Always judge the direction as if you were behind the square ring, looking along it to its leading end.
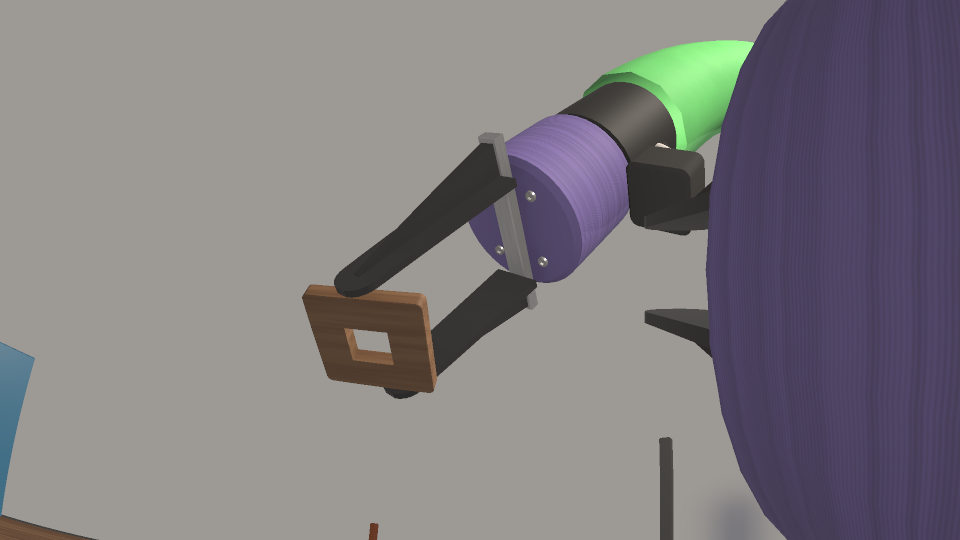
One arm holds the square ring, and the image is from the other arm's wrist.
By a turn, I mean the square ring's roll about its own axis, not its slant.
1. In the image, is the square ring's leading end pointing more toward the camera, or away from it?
Toward
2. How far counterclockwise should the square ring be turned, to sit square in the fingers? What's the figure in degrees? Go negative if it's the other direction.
-11
